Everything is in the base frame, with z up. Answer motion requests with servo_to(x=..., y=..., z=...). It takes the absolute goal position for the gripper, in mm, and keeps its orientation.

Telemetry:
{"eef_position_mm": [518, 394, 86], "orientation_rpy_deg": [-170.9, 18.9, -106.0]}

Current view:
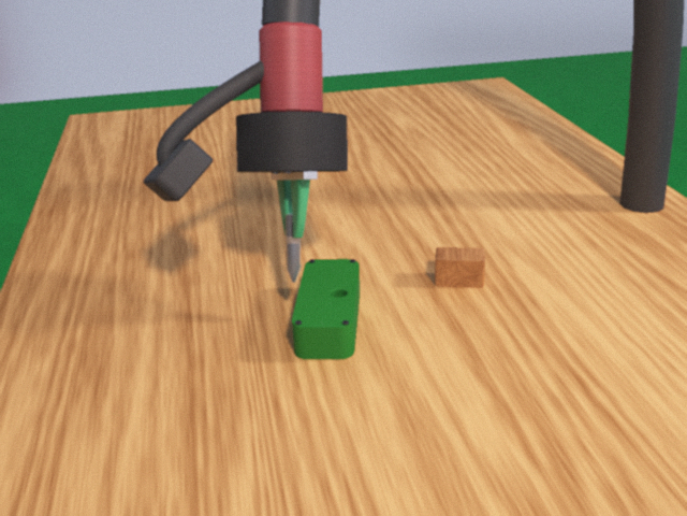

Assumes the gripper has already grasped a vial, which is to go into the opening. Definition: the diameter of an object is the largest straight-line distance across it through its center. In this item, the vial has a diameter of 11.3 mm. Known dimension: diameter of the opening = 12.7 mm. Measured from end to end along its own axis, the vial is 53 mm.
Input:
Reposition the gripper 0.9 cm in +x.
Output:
servo_to(x=527, y=394, z=86)
